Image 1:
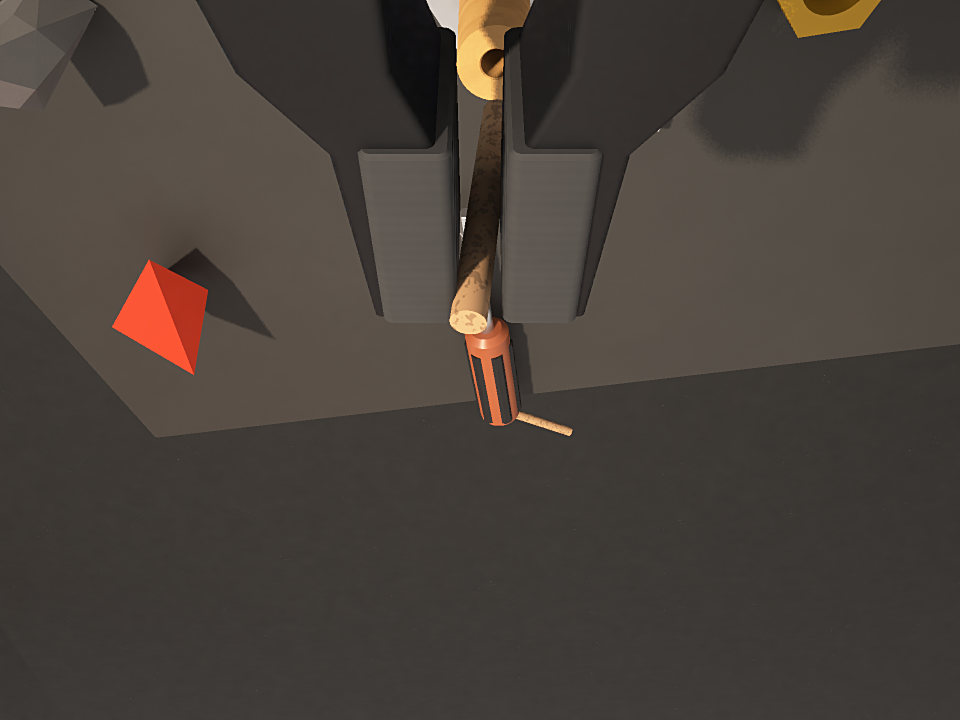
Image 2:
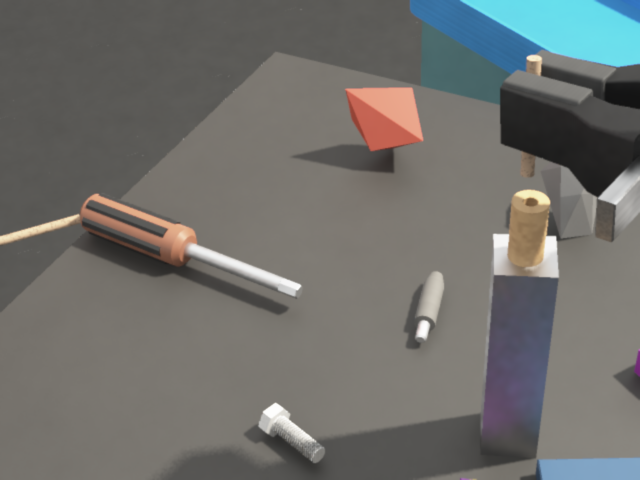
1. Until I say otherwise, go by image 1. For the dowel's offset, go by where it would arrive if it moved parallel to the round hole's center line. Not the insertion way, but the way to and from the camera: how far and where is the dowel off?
2 mm too far from the camera

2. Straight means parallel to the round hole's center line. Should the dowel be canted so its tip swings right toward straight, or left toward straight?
Left

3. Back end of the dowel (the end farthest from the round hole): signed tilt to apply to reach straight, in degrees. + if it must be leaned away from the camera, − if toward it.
-5°
